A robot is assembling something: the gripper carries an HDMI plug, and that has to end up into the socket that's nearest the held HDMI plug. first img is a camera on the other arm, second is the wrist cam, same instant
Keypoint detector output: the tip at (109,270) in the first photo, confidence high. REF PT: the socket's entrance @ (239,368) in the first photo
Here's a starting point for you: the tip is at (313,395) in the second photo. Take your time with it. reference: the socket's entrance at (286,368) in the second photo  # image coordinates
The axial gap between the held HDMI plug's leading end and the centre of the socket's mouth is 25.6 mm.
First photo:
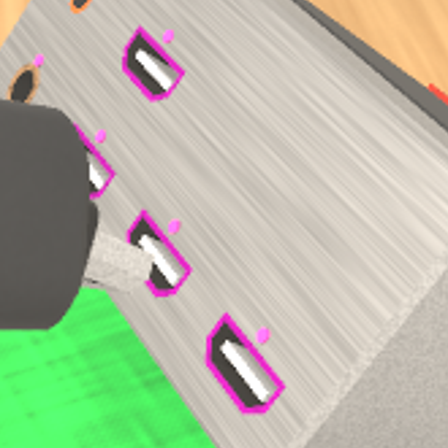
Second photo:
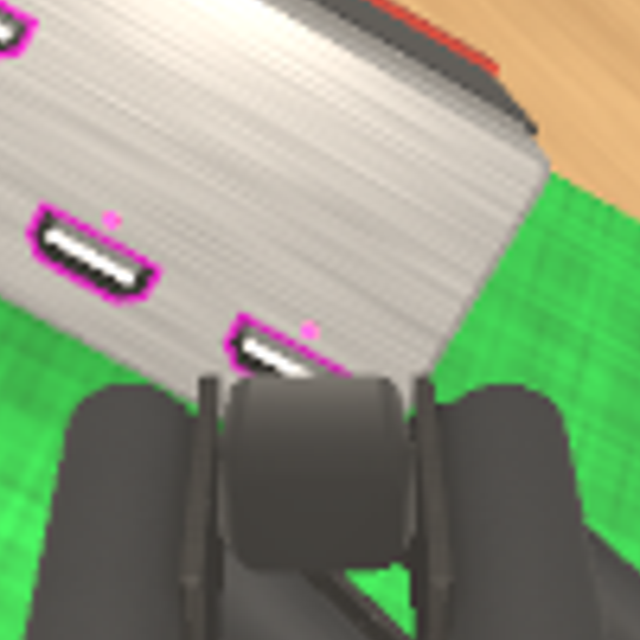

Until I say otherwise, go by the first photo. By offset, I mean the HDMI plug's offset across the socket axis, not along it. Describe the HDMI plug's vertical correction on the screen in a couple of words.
Move it down
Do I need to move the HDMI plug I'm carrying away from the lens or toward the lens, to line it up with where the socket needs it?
I need to move it away from the lens.
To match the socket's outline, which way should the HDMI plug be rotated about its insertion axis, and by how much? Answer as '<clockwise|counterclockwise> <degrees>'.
clockwise 30
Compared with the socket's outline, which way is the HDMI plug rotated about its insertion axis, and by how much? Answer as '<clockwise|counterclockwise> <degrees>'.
counterclockwise 30
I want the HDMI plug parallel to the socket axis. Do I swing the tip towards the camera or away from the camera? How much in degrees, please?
1 degree towards
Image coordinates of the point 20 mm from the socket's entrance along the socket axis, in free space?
(119,321)
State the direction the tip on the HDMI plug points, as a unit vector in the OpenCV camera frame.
[0.65, 0.22, 0.72]
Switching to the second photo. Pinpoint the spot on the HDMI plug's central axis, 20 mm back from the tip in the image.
(315,461)
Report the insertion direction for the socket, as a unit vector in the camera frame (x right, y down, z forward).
[-0.01, -0.21, 0.98]
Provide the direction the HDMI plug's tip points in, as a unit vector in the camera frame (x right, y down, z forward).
[-0.02, -0.23, 0.97]
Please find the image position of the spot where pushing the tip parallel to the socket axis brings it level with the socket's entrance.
(312,331)
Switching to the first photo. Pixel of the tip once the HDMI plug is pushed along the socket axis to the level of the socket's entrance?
(265,337)
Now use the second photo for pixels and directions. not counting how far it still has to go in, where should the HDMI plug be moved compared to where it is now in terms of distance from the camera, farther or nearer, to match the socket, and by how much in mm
farther, 4 mm
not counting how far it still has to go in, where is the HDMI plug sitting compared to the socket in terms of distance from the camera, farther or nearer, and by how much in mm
nearer, 4 mm
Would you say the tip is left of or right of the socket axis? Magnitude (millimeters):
3 mm right
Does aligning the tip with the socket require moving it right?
no
